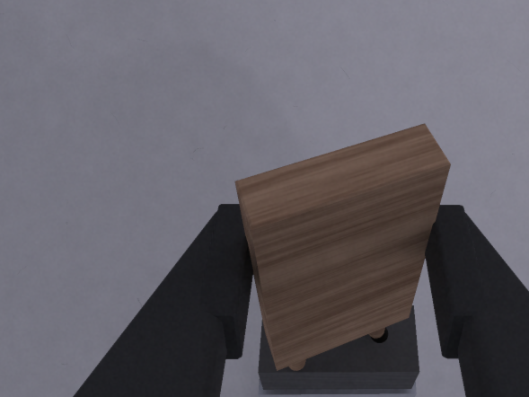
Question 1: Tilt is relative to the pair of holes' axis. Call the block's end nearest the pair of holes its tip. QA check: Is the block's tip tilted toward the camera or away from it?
The tip is tilted 3° toward the camera.

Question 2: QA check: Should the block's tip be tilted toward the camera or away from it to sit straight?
The tip should be tilted 3° away from the camera.

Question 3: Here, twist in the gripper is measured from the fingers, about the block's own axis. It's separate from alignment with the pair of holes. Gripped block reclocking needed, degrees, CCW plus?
-21°

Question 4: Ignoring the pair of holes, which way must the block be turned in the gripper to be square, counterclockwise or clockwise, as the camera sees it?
It must be turned clockwise in the gripper.

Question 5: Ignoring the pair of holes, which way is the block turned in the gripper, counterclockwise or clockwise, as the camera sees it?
It's turned counterclockwise in the gripper.

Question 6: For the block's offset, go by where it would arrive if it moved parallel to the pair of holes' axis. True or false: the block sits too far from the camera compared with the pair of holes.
False

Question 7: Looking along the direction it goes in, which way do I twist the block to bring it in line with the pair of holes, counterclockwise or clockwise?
Twist it 21° clockwise.

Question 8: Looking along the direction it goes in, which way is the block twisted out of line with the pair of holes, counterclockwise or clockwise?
It's twisted 21° counterclockwise out of line.

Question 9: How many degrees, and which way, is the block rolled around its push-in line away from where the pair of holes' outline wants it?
21° counterclockwise.
